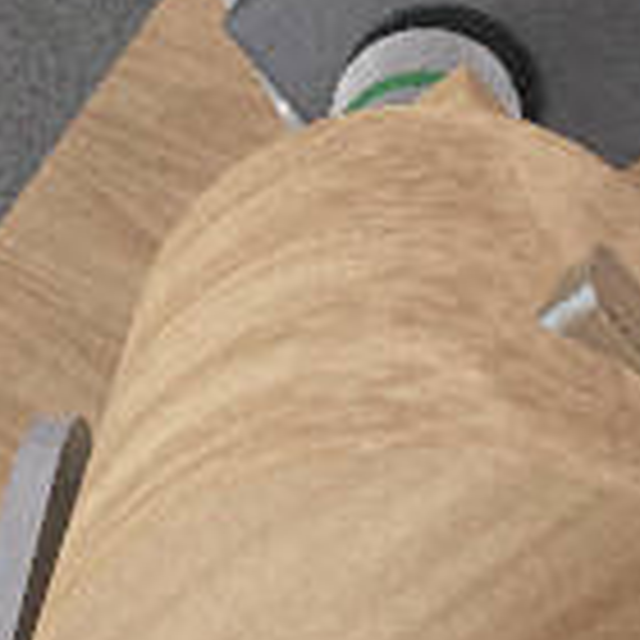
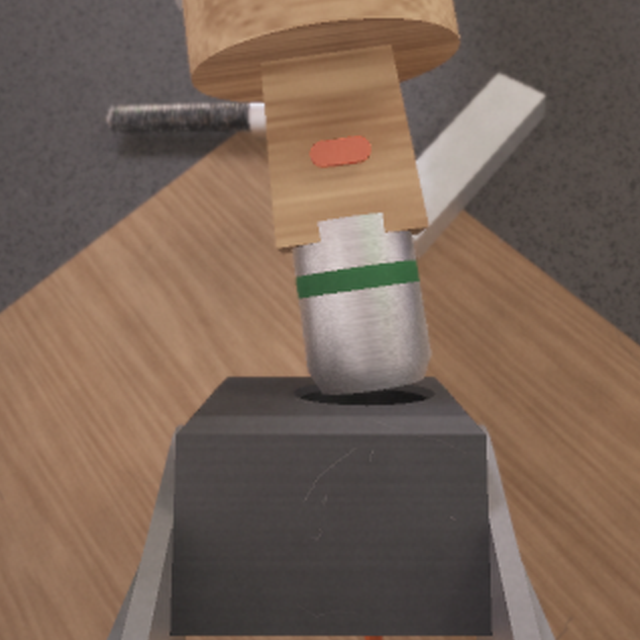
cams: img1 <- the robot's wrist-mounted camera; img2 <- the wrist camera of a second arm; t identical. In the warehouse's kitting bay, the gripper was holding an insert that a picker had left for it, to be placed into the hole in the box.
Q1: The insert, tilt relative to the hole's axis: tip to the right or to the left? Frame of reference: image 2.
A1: Right

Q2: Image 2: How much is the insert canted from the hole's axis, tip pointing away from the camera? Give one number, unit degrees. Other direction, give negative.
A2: -2.4

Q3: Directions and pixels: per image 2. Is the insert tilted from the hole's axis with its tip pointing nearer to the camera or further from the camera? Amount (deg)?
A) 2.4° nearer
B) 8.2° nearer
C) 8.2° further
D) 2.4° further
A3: A
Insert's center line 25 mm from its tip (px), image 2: (349, 223)

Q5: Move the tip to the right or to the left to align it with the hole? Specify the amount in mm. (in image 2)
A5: 1.4 mm left
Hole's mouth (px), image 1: (445, 100)
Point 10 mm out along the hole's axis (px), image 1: (431, 146)
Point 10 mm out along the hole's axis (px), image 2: (363, 326)
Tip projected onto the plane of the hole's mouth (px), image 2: (372, 393)

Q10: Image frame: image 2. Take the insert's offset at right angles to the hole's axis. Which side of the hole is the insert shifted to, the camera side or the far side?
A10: The camera side, 1.1 mm.

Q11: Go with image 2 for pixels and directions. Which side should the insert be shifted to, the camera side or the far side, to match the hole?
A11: The far side, 1.1 mm.
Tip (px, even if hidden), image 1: (426, 104)
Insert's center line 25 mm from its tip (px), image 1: (424, 217)
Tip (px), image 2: (372, 384)
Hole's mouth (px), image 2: (363, 392)
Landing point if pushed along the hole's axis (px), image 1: (428, 98)
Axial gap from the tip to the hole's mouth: 1.3 mm

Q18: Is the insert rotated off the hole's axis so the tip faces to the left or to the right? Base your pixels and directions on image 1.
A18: Left

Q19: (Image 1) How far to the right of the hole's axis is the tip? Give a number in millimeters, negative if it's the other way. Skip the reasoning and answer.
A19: -1.8
